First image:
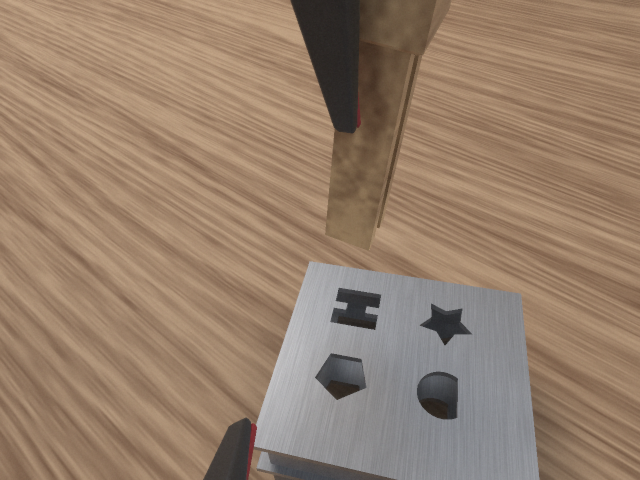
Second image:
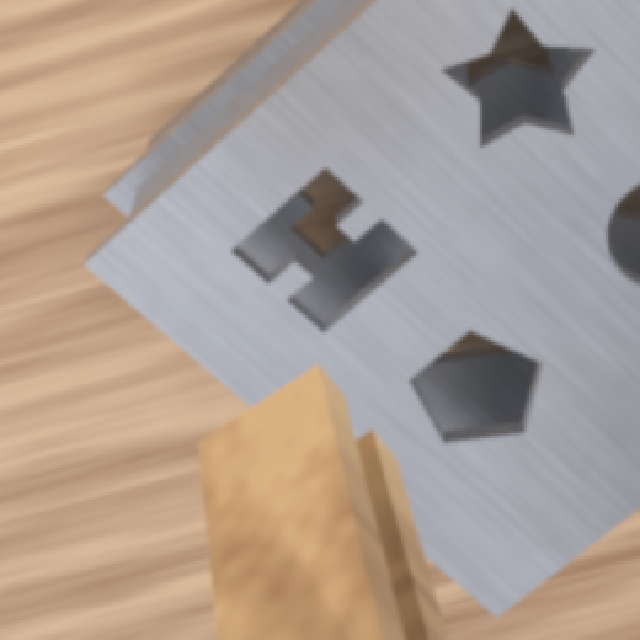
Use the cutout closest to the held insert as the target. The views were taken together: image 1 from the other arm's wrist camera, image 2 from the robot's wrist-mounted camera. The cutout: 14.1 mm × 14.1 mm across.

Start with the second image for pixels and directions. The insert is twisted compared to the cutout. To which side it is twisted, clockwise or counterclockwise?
Clockwise

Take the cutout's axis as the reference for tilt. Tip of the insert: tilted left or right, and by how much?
Left by 7.8°

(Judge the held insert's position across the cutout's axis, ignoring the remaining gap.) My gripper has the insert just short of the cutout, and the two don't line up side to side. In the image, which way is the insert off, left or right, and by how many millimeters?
Left, 2.2 mm
